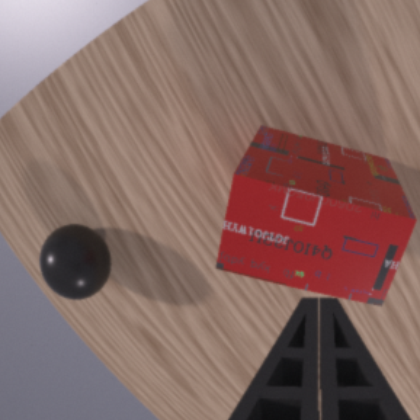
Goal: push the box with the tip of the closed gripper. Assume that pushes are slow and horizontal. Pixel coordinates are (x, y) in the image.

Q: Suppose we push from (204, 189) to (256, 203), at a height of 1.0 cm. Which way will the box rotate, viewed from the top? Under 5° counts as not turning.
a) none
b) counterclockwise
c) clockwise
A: b
